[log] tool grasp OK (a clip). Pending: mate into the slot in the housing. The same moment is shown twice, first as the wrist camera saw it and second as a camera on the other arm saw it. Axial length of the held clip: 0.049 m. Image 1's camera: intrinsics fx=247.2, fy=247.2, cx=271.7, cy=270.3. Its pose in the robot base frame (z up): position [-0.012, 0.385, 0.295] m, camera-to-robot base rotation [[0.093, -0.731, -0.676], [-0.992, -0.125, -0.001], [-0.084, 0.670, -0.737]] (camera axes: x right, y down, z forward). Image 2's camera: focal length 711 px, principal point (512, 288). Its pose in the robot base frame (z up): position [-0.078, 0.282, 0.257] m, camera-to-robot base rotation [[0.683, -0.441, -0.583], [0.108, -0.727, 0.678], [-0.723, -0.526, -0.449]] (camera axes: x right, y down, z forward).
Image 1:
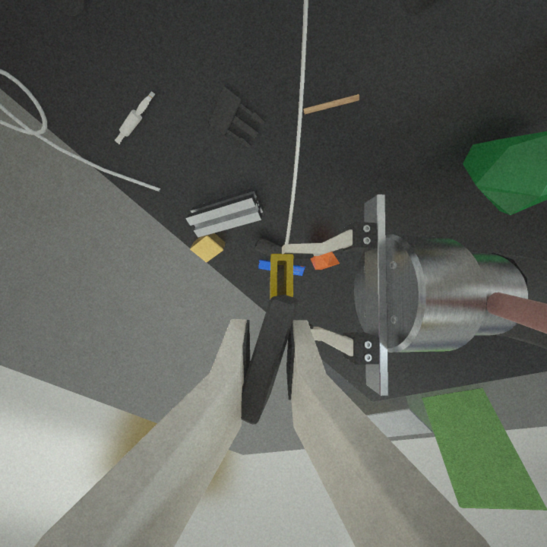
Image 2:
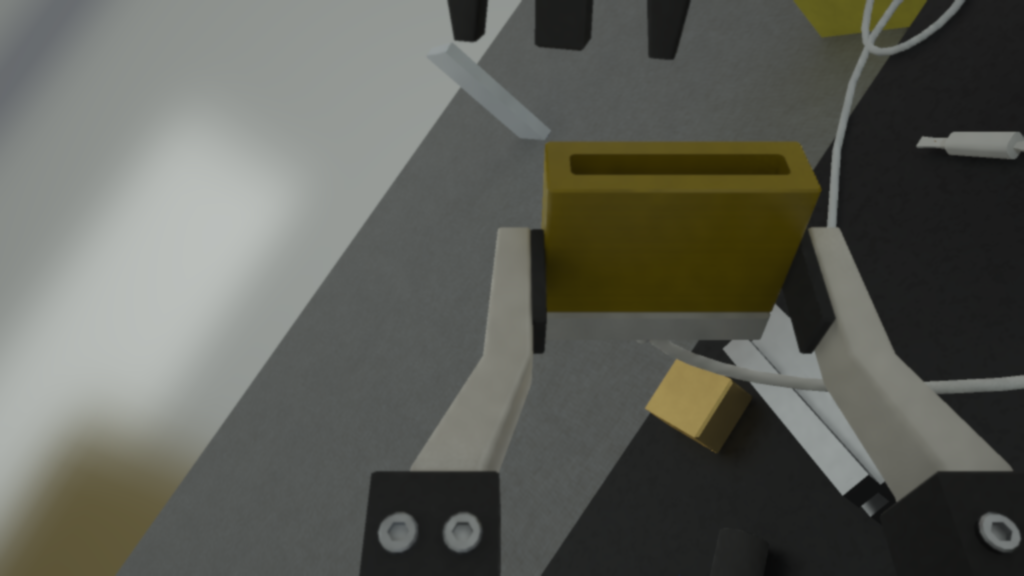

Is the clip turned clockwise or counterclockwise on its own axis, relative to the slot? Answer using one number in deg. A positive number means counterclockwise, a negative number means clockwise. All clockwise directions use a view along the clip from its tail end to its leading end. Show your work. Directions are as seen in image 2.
Across its leading end, its midline runs from (458, 35) to (675, 54)
Matched to the slot, that would run from (451, 45) to (674, 44)
So it's rolled about 17° clockwise
Final answer: -17
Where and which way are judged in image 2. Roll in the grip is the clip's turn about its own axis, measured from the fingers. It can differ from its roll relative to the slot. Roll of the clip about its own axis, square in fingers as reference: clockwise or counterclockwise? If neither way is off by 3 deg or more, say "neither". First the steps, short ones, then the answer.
Across its leading end, its midline runs from (458, 35) to (675, 54)
Square in the fingers, that would run from (451, 45) to (674, 44)
So it's rolled about 17° clockwise
Final answer: clockwise
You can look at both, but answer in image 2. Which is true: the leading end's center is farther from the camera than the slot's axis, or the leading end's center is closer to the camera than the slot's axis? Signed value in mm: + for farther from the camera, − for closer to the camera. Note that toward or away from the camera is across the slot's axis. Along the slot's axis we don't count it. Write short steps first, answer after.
Leading end at (563, 44), slot at (678, 164)
Gap along the axis ≈ 21.5 mm
Pushed straight in, it lands at (556, 167)
Its miss has a component of 17.0 px closer to the camera
Scale that way ≈ 3.74 px/mm
Offset = 17.0 / 3.74 = 4.5 mm
Final answer: -4.5
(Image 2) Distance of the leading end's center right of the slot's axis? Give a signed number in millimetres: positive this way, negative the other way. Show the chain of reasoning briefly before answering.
Leading end at (563, 44), slot at (678, 164)
Gap along the axis ≈ 21.5 mm
Pushed straight in, it lands at (556, 167)
Its miss has a component of 121.2 px left
Scale that way ≈ 6.18 px/mm
Offset = 121.2 / 6.18 = 19.6 mm
Final answer: -19.6
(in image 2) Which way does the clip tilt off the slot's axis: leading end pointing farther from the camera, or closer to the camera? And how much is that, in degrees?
closer, 11 deg
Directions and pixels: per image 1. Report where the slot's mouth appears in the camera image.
(281, 290)
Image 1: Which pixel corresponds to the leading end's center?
(285, 332)
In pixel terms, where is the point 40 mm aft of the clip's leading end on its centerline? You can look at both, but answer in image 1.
(269, 353)
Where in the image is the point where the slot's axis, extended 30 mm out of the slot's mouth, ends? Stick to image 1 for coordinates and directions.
(284, 291)
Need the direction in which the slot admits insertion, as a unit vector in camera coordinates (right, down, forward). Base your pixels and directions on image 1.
[-0.01, 0.07, 1.00]
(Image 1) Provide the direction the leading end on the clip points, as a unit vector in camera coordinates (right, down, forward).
[0.18, 0.07, 0.98]
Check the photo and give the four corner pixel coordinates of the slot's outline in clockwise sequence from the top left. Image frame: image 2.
(569, 153), (783, 153), (792, 175), (571, 175)
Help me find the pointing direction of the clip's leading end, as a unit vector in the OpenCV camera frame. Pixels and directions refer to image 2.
[0.01, 0.81, 0.59]
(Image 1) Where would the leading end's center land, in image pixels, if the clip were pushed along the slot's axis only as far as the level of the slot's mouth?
(282, 325)
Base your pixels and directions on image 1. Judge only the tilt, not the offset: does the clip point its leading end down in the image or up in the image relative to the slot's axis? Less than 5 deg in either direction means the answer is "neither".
neither
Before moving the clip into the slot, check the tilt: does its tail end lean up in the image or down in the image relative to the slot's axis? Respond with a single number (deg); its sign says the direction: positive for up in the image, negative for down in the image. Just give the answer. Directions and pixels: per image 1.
0
